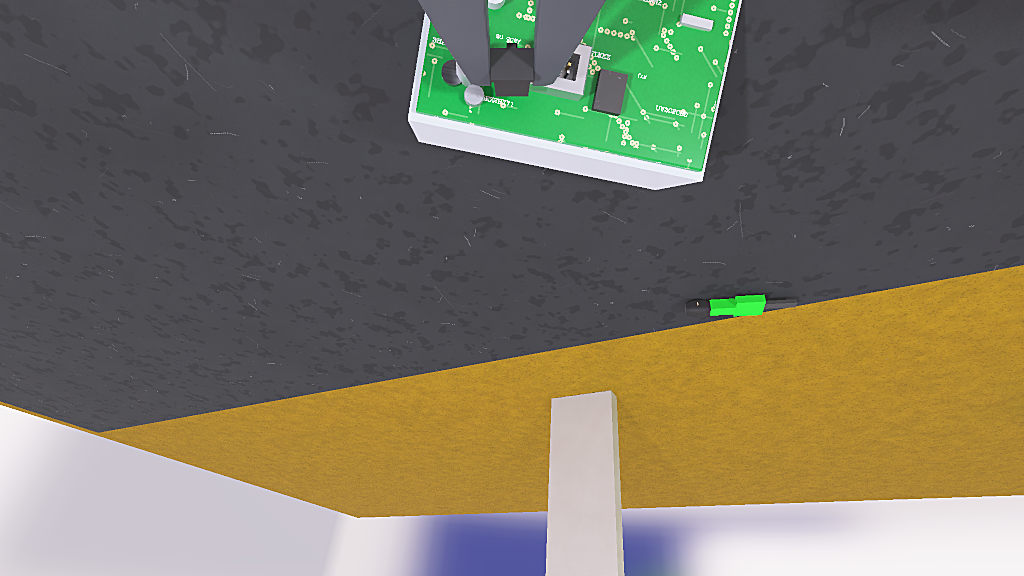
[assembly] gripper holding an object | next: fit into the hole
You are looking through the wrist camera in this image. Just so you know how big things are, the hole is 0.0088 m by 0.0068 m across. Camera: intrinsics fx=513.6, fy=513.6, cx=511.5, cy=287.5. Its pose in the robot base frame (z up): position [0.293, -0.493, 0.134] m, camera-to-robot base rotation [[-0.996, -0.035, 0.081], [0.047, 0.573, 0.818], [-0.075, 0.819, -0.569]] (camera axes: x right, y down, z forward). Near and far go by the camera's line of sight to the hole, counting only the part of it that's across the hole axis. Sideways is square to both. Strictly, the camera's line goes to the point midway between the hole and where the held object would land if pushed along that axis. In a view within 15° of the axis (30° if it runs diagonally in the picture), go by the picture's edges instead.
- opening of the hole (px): (561, 64)
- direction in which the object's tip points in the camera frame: [0.00, -0.11, 0.99]
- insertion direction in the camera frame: [-0.10, -0.12, 0.99]
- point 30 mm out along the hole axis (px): (590, 18)
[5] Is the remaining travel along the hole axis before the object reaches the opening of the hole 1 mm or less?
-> yes
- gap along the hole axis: 0.7 mm
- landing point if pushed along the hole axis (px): (511, 84)
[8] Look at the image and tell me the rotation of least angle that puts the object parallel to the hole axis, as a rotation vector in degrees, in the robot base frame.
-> [0, -4, -4]
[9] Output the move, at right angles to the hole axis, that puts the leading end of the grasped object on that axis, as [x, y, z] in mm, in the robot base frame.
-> [-12.8, -2.0, -5.9]
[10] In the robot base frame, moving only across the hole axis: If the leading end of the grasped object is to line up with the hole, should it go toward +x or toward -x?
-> -x
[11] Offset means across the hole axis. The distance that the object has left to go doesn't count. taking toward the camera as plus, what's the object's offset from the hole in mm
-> +10.8 mm
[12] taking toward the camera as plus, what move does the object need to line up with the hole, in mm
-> -10.8 mm
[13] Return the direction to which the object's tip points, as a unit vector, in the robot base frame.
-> [0.08, 0.75, -0.65]
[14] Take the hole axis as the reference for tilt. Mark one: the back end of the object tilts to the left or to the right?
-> left
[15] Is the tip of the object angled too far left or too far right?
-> Too far right
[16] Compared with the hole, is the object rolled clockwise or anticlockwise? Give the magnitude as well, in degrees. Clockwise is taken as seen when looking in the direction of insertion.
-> anticlockwise, 11°
